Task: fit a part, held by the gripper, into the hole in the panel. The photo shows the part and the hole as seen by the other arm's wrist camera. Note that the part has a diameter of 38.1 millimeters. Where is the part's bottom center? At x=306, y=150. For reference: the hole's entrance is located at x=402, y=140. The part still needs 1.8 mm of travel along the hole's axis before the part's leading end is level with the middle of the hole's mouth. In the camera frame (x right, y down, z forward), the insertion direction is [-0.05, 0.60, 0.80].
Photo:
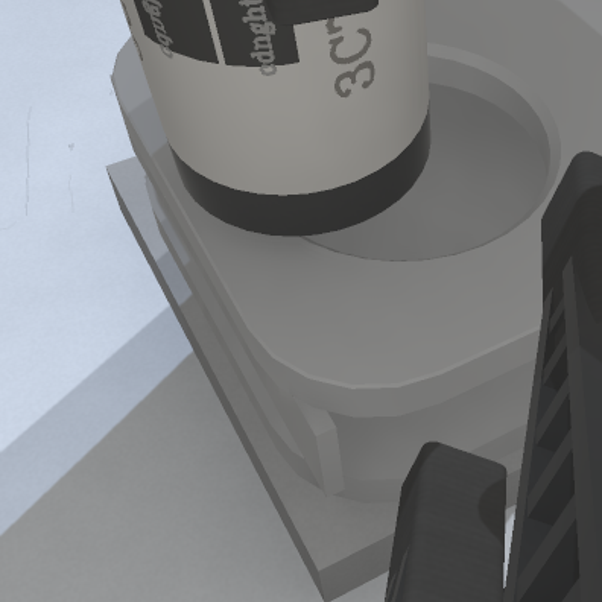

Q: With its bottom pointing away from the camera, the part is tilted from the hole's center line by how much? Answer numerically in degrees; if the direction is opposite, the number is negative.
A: 1.1
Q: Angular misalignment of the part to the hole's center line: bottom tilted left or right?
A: right
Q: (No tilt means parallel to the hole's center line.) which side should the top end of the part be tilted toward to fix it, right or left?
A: right
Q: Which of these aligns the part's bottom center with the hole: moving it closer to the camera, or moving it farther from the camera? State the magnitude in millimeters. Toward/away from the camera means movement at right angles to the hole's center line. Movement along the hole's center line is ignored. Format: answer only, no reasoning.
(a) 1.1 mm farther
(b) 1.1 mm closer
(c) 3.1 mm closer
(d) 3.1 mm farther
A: d
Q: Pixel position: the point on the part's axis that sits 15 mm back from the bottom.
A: x=291, y=72
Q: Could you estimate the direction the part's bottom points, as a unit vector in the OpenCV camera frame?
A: [-0.01, 0.58, 0.82]
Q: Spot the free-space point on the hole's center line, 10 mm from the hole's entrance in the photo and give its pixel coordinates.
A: x=400, y=90
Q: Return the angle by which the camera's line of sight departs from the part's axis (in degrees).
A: 46.7
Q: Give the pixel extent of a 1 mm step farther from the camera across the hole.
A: 4.4
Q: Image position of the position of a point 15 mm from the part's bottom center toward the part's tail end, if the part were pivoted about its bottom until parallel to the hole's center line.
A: x=296, y=71
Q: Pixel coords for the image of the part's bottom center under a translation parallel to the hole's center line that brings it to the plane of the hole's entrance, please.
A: x=307, y=159
